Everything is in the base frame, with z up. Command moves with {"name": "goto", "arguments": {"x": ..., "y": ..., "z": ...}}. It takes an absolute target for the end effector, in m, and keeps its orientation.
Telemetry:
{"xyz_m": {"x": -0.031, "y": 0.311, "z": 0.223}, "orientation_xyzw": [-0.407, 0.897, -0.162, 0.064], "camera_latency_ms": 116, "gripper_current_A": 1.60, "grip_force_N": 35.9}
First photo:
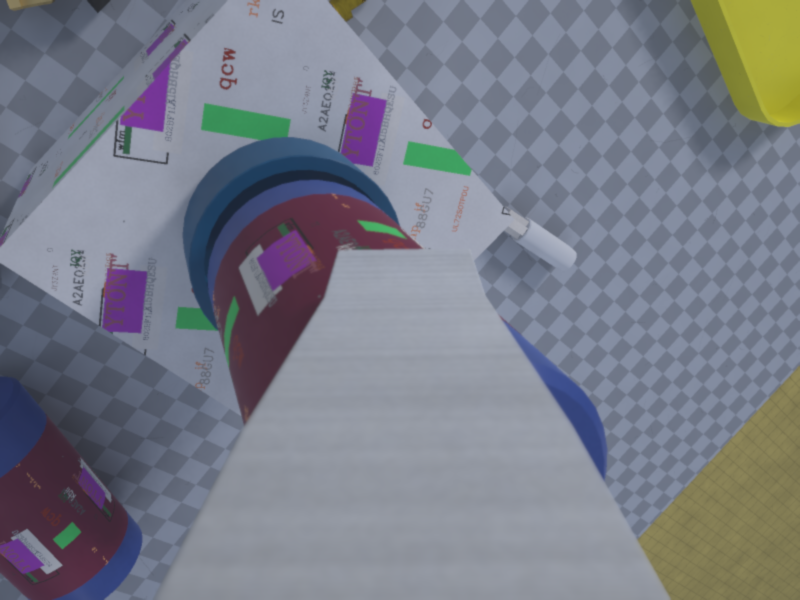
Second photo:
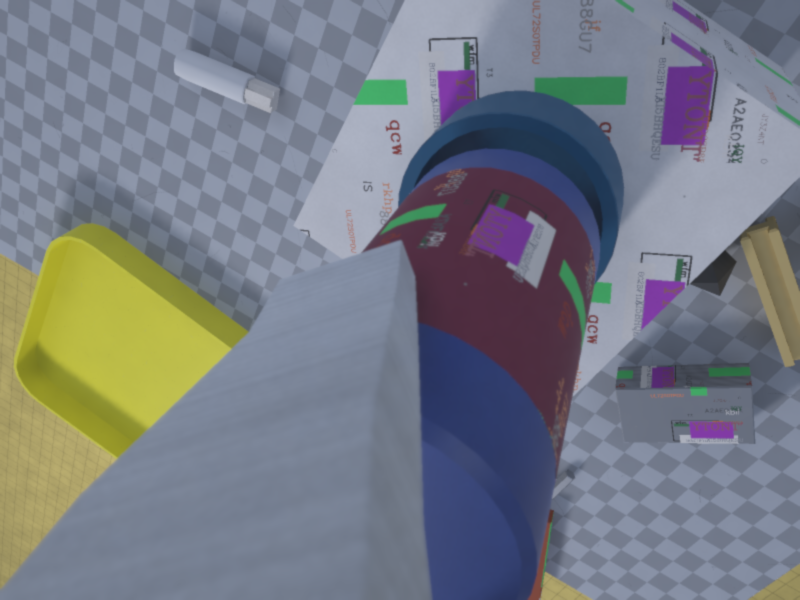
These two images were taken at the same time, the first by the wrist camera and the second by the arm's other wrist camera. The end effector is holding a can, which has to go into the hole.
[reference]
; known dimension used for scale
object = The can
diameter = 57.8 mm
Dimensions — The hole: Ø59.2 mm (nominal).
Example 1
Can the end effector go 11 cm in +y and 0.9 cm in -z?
{"name": "goto", "arguments": {"x": -0.031, "y": 0.421, "z": 0.214}}

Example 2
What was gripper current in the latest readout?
1.60 A
